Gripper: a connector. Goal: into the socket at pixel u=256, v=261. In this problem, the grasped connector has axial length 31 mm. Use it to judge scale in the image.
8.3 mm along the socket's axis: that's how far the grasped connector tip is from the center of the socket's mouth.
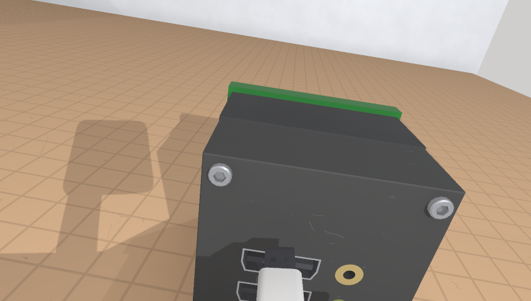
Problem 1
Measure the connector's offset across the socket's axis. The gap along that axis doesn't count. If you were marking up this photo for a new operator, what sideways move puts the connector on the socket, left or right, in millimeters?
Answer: Left, 7 mm
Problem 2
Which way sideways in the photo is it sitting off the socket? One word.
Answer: right
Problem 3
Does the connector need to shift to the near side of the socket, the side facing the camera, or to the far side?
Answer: far
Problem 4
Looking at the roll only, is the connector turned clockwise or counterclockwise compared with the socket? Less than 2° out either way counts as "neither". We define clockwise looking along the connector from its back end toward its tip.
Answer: counterclockwise
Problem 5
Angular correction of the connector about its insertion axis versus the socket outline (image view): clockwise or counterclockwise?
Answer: clockwise
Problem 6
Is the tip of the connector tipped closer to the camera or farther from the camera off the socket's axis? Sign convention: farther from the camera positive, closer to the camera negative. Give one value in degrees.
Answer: +6.4
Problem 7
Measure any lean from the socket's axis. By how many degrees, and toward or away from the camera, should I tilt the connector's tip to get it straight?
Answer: 6.4 degrees, toward the camera.
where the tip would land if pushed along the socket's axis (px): (279, 237)
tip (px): (279, 257)
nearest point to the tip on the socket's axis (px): (254, 282)
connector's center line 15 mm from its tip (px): (279, 297)
